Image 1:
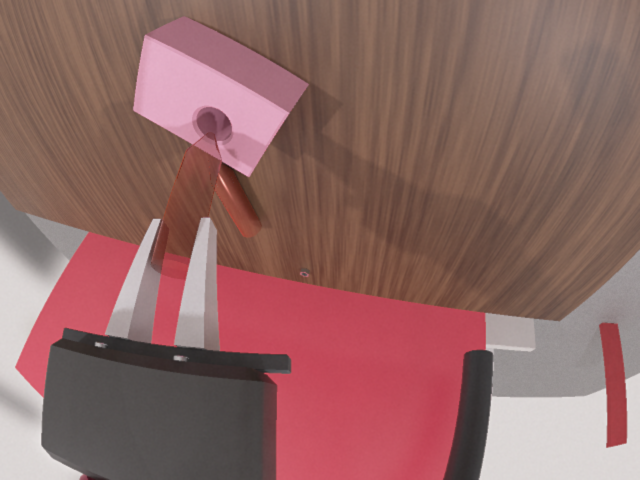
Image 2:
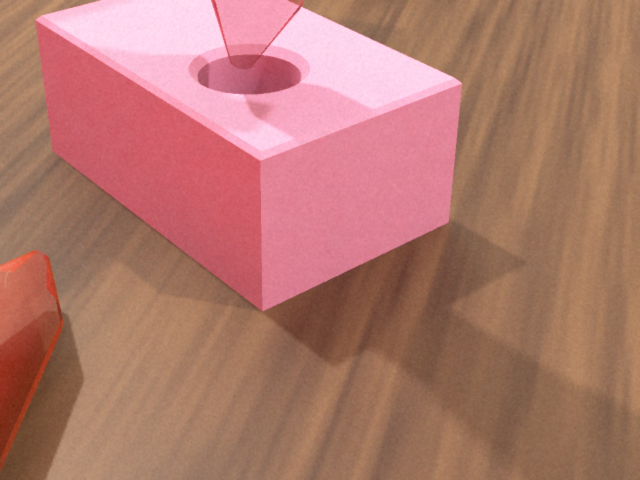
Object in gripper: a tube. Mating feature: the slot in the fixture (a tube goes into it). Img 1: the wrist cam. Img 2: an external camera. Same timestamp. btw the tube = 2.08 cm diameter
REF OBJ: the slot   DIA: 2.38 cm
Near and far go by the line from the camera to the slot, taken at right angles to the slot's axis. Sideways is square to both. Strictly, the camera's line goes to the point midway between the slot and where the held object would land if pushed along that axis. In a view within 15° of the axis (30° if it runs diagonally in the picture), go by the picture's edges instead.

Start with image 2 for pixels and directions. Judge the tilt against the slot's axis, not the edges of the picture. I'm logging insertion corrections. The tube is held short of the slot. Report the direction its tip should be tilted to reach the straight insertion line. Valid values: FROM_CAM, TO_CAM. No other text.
TO_CAM
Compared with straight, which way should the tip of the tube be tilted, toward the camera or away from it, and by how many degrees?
Toward the camera, 12.4°
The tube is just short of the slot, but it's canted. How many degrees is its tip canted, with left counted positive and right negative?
+10.3°
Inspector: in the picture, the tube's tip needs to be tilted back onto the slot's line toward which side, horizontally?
Right
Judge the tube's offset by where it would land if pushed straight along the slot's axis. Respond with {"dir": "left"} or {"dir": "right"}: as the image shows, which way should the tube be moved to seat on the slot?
{"dir": "right"}
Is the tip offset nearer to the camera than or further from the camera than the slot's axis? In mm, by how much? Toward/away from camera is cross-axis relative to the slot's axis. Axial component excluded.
nearer, 3.9 mm
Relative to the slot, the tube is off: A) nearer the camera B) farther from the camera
A
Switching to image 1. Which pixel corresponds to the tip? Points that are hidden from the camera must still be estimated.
[210, 135]
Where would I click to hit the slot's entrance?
[212, 126]
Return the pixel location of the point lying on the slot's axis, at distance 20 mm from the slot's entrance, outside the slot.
[194, 146]
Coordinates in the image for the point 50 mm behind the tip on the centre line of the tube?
[189, 206]
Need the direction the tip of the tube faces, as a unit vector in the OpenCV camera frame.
[0.00, -0.87, 0.50]
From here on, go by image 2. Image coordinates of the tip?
[241, 62]
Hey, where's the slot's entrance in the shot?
[249, 67]
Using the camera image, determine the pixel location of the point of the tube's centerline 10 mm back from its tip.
[248, 25]
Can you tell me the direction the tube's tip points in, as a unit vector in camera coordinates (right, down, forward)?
[-0.21, 0.69, 0.69]
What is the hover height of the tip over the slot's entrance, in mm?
3.2 mm
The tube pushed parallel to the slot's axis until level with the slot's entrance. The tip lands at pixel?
[241, 75]
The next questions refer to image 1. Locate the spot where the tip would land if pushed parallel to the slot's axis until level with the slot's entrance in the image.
[213, 132]
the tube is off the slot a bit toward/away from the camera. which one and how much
away, 3.1 mm
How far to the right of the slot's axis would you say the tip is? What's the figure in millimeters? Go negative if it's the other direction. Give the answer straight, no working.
+3.0
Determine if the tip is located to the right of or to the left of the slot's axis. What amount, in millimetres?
right, 3.0 mm
